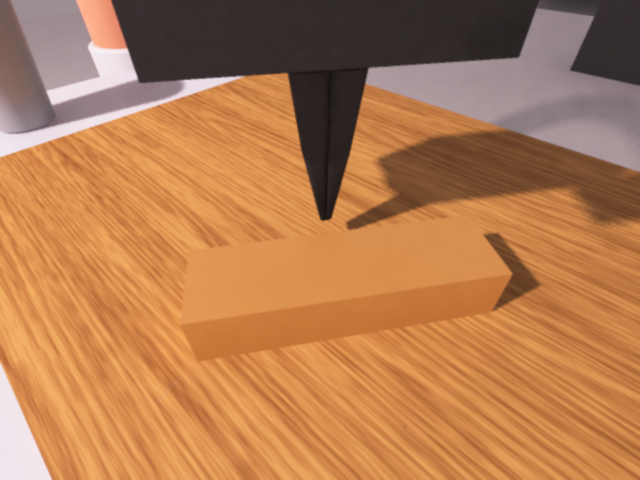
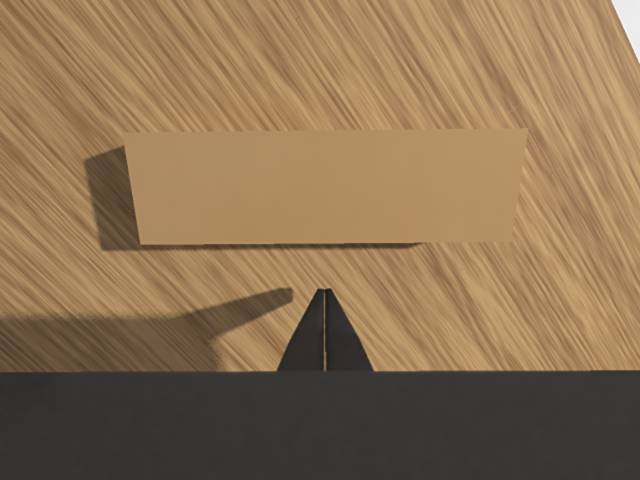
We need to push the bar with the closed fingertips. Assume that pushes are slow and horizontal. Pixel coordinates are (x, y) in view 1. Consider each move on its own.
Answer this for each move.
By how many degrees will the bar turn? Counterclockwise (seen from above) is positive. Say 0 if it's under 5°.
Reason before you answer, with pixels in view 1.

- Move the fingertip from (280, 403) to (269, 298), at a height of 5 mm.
Center of mass: (343, 282)
Looking along the push, its line passes 35 mm left of the center of mass.
Pushing on the left turns it clockwise.
Answer: -21

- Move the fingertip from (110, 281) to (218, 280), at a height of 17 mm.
Center of mass: (343, 282)
The line of the push goes through the center of mass.
That leaves almost no lever to turn it.
Answer: 0
